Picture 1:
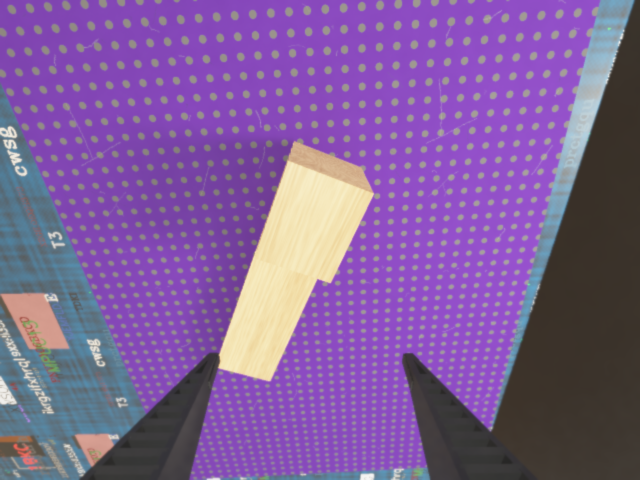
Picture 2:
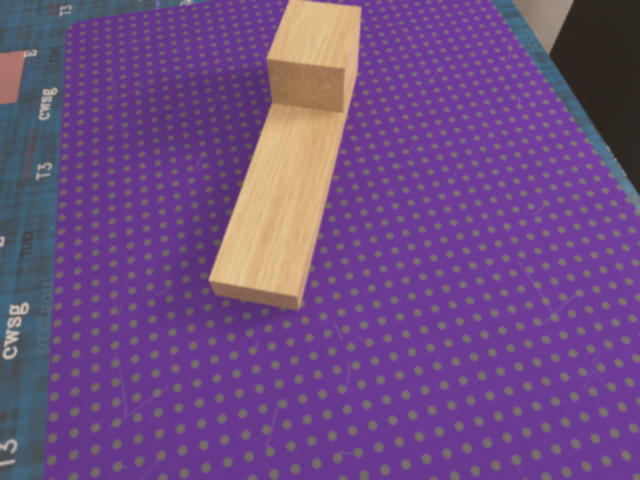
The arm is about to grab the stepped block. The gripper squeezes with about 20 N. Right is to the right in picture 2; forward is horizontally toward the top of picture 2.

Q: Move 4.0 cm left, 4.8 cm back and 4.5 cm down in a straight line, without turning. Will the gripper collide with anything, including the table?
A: No.
